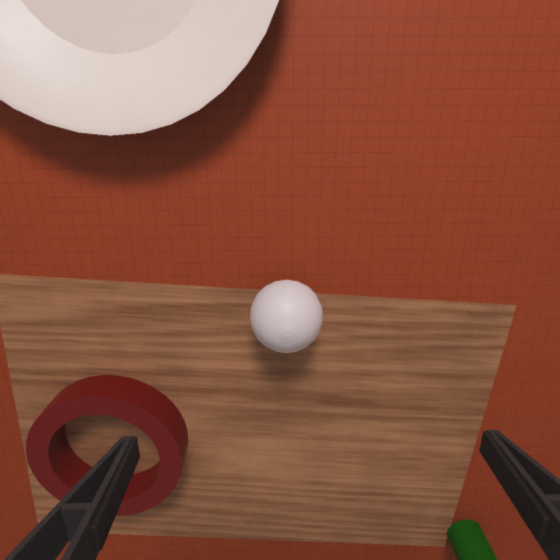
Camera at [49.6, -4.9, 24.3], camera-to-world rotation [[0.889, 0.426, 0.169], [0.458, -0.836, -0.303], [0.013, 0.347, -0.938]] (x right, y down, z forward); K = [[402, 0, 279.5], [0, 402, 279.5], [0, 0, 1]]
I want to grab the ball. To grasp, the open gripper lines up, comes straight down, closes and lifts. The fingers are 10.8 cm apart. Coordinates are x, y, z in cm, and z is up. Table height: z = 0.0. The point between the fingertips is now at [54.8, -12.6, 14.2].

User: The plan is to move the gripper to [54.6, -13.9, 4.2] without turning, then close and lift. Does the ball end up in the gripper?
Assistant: No
